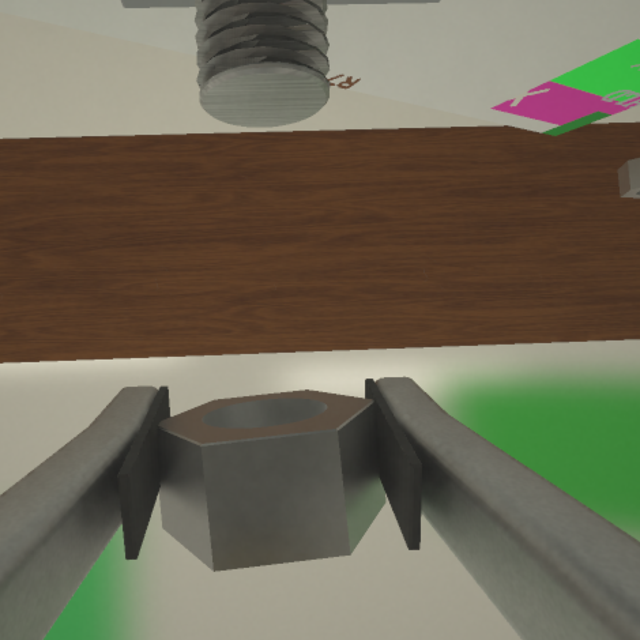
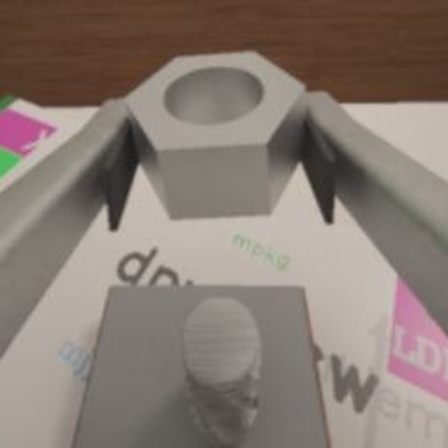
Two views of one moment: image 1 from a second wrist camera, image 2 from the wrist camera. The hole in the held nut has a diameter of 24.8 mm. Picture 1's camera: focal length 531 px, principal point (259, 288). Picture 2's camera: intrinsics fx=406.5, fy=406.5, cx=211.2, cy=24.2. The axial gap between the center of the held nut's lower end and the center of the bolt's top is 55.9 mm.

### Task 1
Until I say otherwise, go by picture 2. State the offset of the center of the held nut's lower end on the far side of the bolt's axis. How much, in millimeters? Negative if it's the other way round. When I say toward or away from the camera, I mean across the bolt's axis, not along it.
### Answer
15.9
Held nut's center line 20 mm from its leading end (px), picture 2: (213, 93)
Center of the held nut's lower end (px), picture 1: (264, 411)
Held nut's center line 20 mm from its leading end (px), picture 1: (274, 513)
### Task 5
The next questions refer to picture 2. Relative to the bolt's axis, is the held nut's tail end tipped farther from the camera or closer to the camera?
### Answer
Farther
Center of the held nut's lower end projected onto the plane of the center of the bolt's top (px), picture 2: (225, 280)
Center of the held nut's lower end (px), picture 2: (221, 157)
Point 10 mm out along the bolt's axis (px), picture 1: (266, 158)
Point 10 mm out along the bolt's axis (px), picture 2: (219, 317)
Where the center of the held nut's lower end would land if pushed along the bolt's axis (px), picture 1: (254, 137)
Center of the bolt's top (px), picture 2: (220, 335)
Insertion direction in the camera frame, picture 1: [-0.04, -1.00, 0.09]
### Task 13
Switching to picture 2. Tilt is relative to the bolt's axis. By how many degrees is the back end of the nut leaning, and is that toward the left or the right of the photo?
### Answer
3.8°, toward the left.
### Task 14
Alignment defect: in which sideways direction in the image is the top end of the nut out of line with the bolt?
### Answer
Left
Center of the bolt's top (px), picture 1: (264, 103)
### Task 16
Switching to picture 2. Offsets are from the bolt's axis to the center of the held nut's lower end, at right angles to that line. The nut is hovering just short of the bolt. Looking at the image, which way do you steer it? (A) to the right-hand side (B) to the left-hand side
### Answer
B
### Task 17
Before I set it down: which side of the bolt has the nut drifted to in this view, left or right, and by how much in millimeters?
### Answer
Right, 2.2 millimeters
